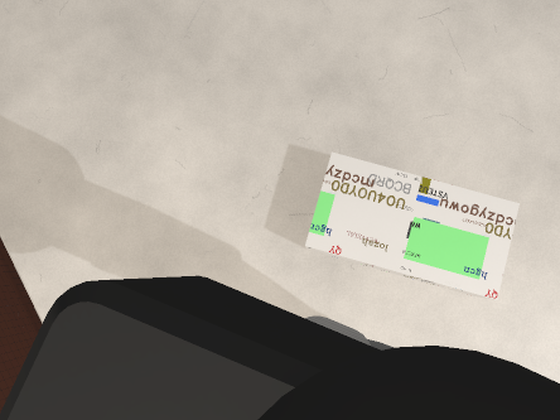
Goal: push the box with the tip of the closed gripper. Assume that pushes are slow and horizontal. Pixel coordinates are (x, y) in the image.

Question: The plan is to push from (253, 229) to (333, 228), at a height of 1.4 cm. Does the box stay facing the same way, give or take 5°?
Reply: Yes
